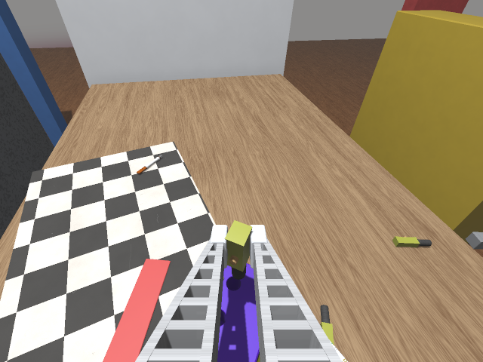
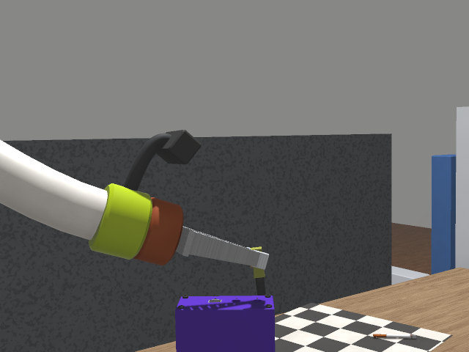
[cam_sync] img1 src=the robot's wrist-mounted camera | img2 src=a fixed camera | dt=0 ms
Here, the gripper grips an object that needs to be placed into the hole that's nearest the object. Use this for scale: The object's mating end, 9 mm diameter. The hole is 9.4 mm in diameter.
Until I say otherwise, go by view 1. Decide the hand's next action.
Tilt the object's upper end 5.7° farther from the camera, pivoting on its tip. Shift the object 3 mm left and 4 mm closer to the camera. Then guide it straight in.

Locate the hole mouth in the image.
[233, 283]

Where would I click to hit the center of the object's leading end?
[238, 272]

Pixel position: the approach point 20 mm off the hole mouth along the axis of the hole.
[233, 267]

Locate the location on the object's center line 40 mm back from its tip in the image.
[238, 241]

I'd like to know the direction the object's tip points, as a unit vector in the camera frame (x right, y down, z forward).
[0.00, 0.68, 0.73]

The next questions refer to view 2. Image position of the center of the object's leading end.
[261, 294]

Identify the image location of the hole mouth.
[257, 300]

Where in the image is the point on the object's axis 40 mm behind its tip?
[257, 256]

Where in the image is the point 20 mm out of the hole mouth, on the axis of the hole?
[257, 281]

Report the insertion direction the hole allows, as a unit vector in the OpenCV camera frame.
[0.02, 1.00, 0.06]

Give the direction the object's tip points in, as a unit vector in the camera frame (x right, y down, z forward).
[0.12, 0.99, 0.08]

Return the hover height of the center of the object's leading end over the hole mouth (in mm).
7 mm

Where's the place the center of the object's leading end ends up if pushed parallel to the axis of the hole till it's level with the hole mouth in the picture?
[261, 301]

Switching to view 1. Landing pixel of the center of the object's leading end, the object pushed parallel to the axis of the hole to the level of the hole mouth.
[238, 278]
